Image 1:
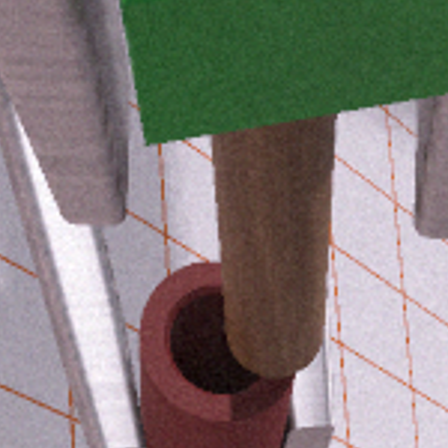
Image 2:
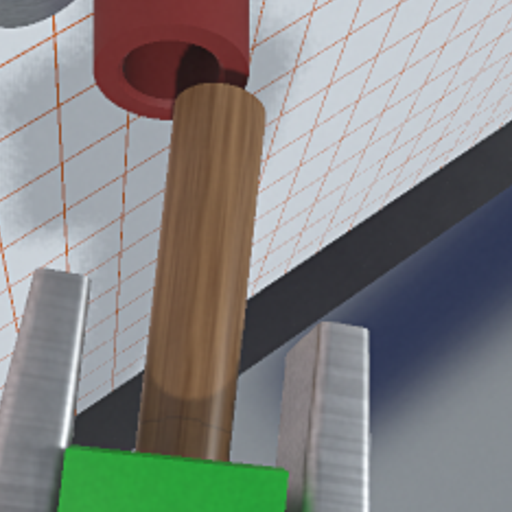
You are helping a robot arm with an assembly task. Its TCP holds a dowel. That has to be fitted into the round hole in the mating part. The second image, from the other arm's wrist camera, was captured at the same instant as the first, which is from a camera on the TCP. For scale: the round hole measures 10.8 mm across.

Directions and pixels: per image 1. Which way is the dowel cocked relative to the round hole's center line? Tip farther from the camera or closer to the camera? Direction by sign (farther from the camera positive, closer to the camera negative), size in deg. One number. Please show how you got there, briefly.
If it were straight, the dowel would be seen about 32° from end-on
It's seen about 31° from end-on
Its tail end leans 32 - 31 = 1° closer to the camera, so its tip points farther from the camera
=> 1
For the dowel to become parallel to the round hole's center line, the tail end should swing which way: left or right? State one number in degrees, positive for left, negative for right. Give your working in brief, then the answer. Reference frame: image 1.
Tip at (275,328)
30 mm back along its center line: (272,99)
If it were straight, that would be at (314,100)
The difference has a component of 41.3 px left
At about 12.78 px/mm, that's 41.3 / 12.78 = 3.2 mm
Its tail end leans asin(3.2 / 30) = 6° that way, so its tip points right
=> -6
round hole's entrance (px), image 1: (220,341)
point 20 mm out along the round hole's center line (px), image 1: (232,209)
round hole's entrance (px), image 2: (171,76)
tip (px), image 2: (220,112)
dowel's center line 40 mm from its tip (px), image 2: (181,465)
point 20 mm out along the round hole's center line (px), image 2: (171,254)
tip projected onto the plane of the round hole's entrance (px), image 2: (220,83)
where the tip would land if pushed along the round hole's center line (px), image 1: (272,347)
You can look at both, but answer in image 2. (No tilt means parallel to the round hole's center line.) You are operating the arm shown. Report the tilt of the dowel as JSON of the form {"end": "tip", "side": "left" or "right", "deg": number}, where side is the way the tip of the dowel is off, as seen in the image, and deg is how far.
{"end": "tip", "side": "right", "deg": 6}
